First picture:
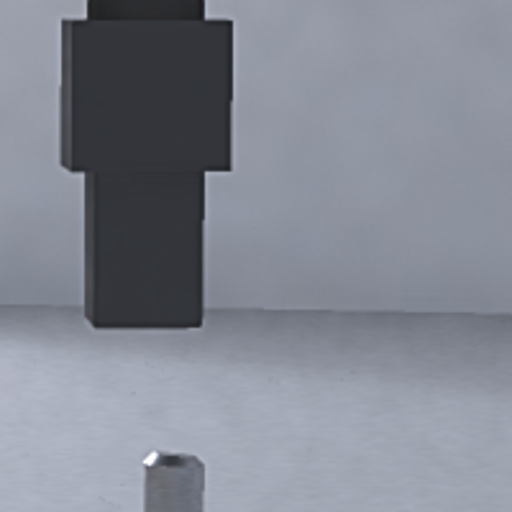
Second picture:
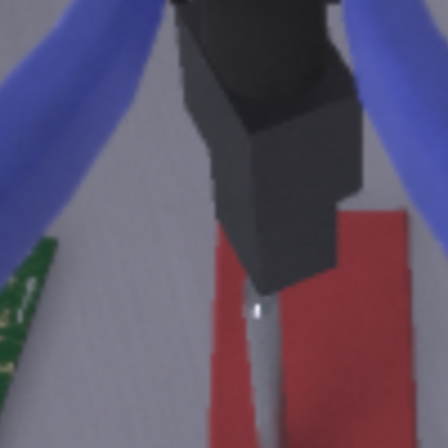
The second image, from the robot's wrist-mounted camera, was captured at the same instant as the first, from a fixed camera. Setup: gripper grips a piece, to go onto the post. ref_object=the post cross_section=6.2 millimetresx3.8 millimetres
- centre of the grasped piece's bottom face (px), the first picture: x=142, y=323
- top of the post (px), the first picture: x=174, y=454
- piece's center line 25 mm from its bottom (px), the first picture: x=145, y=71
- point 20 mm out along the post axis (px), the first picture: x=176, y=255
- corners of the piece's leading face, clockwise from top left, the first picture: x=83, y=318, x=190, y=317, x=203, y=328, x=93, y=329
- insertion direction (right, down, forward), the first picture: [0.00, 0.99, 0.11]
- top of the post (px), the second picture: x=260, y=286
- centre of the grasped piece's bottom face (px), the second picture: x=276, y=241
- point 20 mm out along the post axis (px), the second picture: x=251, y=179
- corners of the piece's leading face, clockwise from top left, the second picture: x=213, y=215, x=291, y=184, x=340, y=267, x=260, y=300
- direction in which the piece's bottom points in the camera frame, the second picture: [0.00, 0.72, 0.70]
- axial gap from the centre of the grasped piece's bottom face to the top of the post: 13.3 mm
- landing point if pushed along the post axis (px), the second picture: x=280, y=309
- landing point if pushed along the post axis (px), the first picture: x=141, y=455
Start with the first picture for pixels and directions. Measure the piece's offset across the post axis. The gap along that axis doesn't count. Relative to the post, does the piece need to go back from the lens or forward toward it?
Back from the lens, 1.1 mm.
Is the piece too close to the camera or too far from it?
Too close
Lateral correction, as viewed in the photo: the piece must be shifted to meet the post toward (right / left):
Right
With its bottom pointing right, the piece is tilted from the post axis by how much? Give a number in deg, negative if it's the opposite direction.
0
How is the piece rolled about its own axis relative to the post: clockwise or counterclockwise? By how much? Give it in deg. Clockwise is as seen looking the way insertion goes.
counterclockwise, 26°
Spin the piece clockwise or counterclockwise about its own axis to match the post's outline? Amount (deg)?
clockwise, 26°
